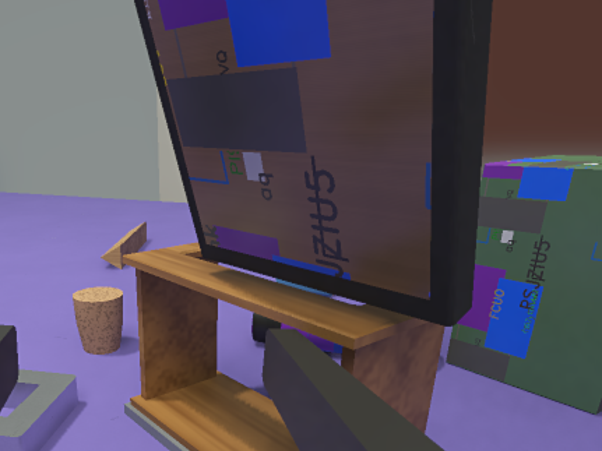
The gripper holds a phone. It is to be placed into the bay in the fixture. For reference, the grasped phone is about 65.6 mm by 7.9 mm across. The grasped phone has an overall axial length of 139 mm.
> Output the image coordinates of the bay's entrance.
[264, 271]
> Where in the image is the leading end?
[311, 277]
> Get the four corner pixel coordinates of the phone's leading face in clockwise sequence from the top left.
[200, 257], [221, 243], [474, 305], [451, 329]
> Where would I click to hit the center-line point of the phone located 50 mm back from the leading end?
[277, 31]
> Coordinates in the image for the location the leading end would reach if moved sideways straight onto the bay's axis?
[265, 253]
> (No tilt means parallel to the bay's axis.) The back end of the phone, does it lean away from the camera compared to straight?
No
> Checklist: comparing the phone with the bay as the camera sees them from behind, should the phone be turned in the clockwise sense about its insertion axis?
Yes
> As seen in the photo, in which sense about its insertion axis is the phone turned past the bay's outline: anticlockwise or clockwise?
anticlockwise
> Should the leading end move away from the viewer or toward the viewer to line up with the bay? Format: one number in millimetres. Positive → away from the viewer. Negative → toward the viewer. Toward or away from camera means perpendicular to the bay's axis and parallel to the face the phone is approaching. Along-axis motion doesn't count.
22.4
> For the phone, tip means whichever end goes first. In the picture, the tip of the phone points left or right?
right
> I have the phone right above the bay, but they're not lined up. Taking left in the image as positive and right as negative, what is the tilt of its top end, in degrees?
11°
